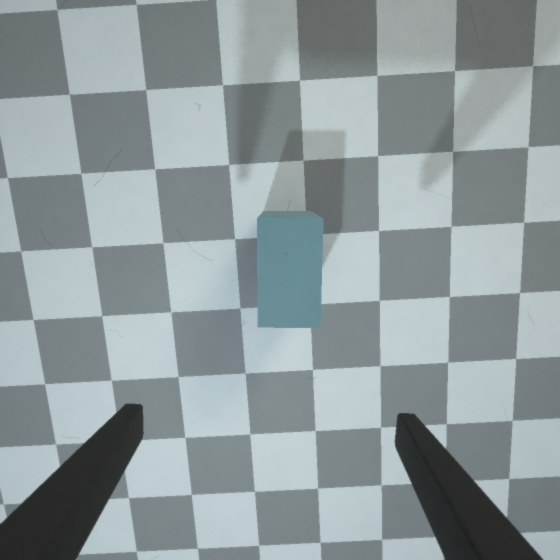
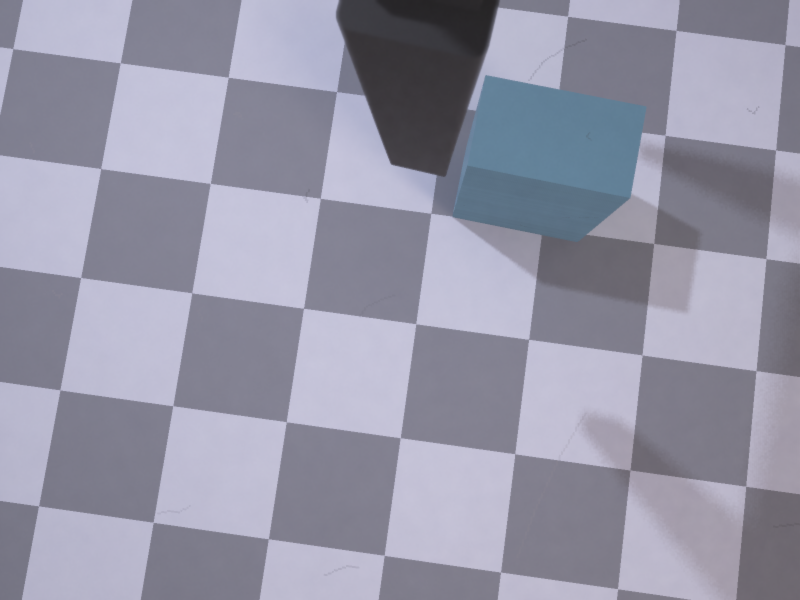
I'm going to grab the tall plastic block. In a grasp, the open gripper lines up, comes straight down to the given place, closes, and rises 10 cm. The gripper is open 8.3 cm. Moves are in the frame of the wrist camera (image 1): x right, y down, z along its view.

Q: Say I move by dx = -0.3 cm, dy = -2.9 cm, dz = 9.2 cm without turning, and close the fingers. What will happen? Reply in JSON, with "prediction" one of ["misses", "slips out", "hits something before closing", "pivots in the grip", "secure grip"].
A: {"prediction": "secure grip"}

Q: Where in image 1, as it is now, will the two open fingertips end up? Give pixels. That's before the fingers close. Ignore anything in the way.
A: (191, 310) and (343, 316)
